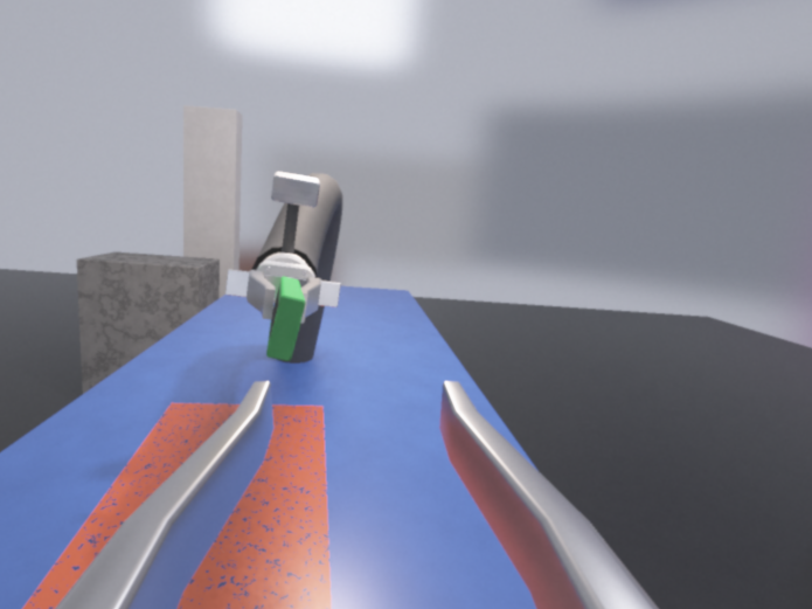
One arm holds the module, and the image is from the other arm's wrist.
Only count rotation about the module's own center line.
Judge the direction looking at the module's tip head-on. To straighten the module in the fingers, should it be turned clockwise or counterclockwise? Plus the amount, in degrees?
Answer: counterclockwise, 7°

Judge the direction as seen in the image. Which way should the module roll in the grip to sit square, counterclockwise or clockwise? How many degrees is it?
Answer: counterclockwise, 7°

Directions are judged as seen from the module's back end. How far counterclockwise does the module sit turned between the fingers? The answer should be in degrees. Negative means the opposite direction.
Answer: 7
